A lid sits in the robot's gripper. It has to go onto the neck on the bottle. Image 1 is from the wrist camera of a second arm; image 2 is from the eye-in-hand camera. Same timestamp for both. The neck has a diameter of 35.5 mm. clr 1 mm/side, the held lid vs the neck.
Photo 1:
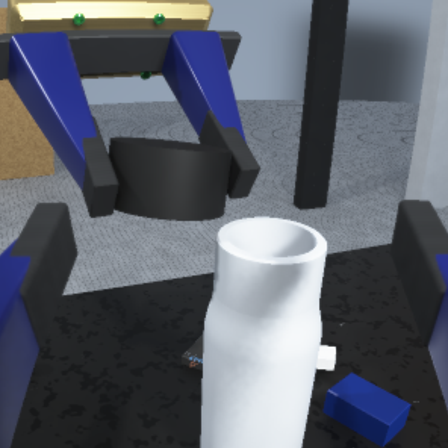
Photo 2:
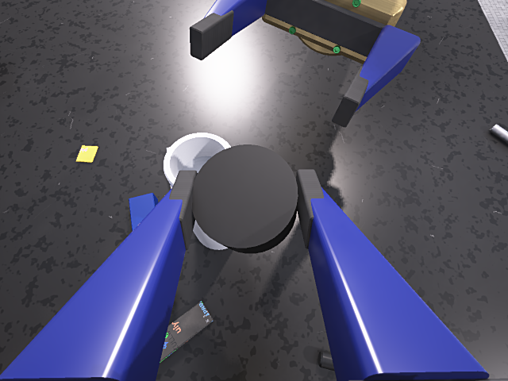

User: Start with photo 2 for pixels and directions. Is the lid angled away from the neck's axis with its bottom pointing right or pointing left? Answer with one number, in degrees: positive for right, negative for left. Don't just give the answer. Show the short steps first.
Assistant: Bottom at [251, 207]
20 mm back along its center line: [243, 194]
If it were straight, that would be at [251, 187]
The difference has a component of 8.9 px left
At about 2.65 px/mm, that's 8.9 / 2.65 = 3.4 mm
Its top leans asin(3.4 / 20) = 10° that way, so its bottom points right
Final answer: 10
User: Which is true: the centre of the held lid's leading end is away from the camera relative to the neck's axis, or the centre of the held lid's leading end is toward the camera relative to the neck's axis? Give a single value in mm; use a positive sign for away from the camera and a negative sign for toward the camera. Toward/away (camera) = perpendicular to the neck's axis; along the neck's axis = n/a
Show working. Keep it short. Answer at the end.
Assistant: Photo 2: bottom at [251, 207], neck at [199, 160]
Photo 1: bottom at [164, 207], neck at [271, 237]
Let g be the gap along the axis, d the offset away from photo 2's camera, and s the offset to the right in photo 2
s ≈ 19.7 mm
In photo 2 it looks -26.1 mm out along the axis: 0.55 g + 0.83 d - 0.11 s = -26.1
In photo 1 it looks 6.6 mm out along the axis: 0.92 g - 0.27 d - 0.29 s = 6.6
Solving: g = 4.1 mm, d = -31.6 mm
Final answer: -31.6
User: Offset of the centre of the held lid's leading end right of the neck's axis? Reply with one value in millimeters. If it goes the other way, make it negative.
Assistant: 19.7
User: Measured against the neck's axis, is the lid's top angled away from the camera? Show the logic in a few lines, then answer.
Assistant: If it were straight, the lid would be seen about 22° from end-on
It's seen about 17° from end-on
Its top leans 22 - 17 = 5° toward the camera, so its bottom points away from the camera
Final answer: no
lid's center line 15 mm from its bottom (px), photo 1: [169, 162]
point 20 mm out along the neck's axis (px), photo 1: [277, 176]
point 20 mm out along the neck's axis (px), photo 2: [191, 136]
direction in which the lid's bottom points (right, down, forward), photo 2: [0.13, 0.31, 0.94]
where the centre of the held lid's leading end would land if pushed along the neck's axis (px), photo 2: [251, 210]
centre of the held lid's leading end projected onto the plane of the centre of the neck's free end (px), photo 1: [164, 218]
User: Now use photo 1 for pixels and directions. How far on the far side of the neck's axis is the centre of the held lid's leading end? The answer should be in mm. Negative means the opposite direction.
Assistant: 11.5
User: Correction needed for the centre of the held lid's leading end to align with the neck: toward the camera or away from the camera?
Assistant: toward
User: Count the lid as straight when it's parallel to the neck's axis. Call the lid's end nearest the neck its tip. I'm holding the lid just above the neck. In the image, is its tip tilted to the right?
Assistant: No
